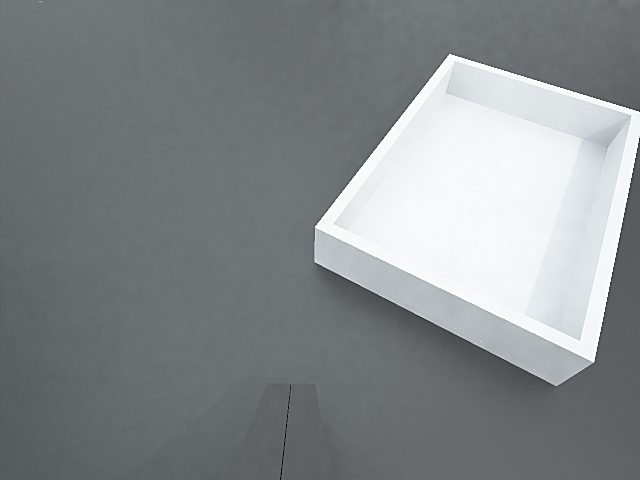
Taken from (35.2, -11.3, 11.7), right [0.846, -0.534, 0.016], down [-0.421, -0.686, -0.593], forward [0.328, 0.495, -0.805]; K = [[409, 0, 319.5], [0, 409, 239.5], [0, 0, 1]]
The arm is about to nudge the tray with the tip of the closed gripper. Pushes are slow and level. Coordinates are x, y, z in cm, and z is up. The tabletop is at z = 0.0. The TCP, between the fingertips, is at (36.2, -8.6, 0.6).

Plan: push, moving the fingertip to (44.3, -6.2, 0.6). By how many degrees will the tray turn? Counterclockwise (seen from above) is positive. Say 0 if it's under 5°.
0
